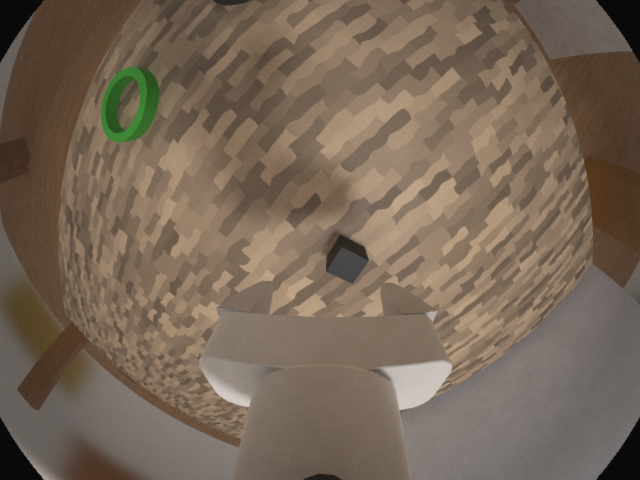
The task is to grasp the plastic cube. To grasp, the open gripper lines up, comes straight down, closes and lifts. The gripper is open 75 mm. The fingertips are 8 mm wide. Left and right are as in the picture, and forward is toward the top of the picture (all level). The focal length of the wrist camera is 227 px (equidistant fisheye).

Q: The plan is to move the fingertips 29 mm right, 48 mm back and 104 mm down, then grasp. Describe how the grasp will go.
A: It's held firmly, and lifts cleanly.

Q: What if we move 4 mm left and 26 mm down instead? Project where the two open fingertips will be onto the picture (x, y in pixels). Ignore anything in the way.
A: (275, 266) and (369, 267)

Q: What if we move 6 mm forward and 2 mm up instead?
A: (271, 280) and (382, 281)

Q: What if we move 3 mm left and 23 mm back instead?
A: (272, 310) and (372, 311)

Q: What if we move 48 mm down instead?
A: (284, 253) and (370, 254)
